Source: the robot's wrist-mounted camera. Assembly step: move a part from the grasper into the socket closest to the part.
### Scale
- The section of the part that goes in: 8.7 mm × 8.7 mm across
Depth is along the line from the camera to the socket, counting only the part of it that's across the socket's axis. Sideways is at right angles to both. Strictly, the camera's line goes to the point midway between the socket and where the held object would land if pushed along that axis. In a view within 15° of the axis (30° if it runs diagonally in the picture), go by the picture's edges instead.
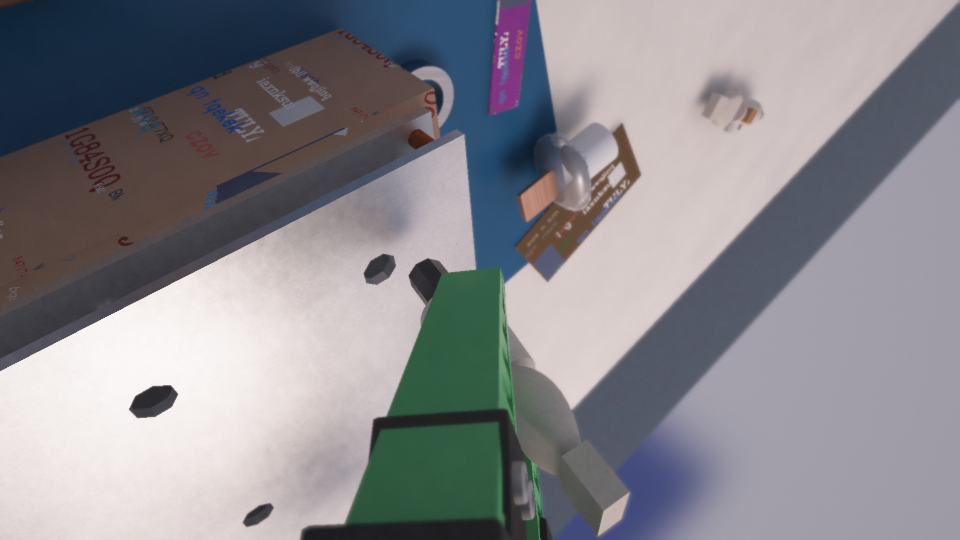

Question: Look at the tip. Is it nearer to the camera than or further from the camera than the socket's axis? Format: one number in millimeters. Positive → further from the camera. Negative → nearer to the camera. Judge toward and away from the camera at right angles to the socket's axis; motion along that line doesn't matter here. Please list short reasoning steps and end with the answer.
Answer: Tip at [424, 272], socket at [380, 269]
Gap along the axis ≈ 9.8 mm
Pushed straight in, it lands at [402, 251]
Its miss has a component of 2.6 px further from the camera
Scale that way ≈ 2.52 px/mm
Offset = 2.6 / 2.52 = 1.0 mm
Answer: 1.0

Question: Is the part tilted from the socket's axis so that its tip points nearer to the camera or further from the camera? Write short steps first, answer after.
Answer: If it were straight, the part would be seen about 53° from end-on
It's seen about 51° from end-on
Its back end leans 53 - 51 = 2° nearer to the camera, so its tip points further from the camera
Answer: further

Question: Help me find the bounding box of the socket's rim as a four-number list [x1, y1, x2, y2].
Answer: [363, 253, 395, 284]

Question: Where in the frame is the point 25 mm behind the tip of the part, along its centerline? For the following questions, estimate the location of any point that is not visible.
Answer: [477, 340]

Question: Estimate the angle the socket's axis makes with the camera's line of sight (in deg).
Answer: 50

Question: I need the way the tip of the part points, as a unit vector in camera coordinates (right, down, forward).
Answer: [-0.53, -0.61, 0.59]
